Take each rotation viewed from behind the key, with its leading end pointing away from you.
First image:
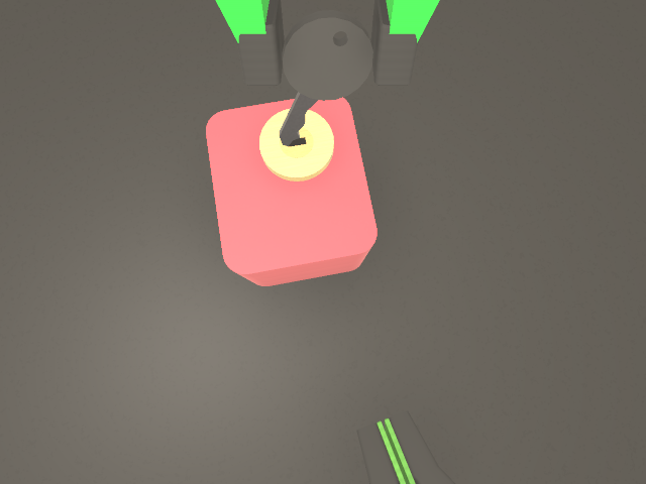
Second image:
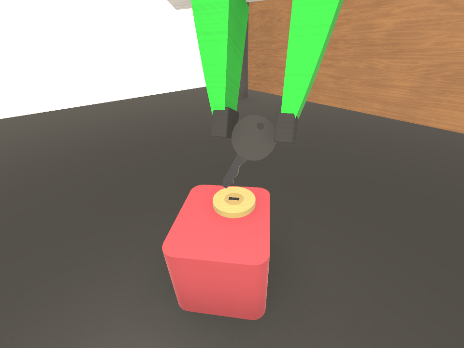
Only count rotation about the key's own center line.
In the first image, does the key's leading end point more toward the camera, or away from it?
away
